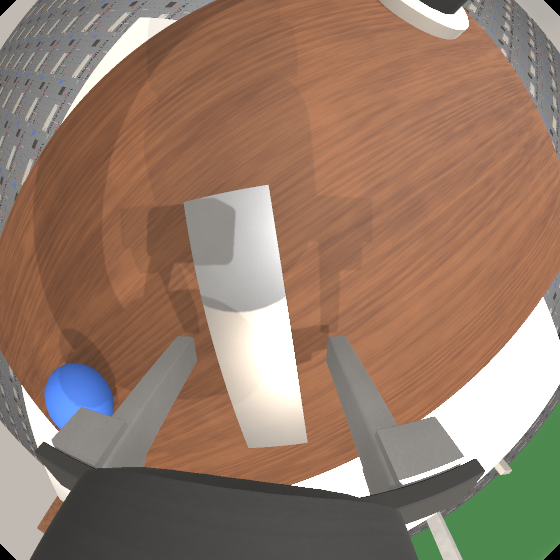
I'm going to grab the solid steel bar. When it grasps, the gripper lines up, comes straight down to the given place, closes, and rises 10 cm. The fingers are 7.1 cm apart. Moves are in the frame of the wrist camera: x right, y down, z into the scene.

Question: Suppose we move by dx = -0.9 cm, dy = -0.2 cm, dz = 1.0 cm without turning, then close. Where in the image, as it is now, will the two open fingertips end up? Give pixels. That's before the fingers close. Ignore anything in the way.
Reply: [187, 340] and [307, 341]

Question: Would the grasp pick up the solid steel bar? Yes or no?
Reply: Yes

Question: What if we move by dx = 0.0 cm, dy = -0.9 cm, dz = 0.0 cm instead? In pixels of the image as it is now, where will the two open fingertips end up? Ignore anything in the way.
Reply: [195, 332] and [326, 332]

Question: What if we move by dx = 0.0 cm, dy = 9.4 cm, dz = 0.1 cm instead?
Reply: [213, 470] and [317, 472]

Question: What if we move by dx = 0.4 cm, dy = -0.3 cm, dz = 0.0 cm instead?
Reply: [203, 343] and [334, 342]
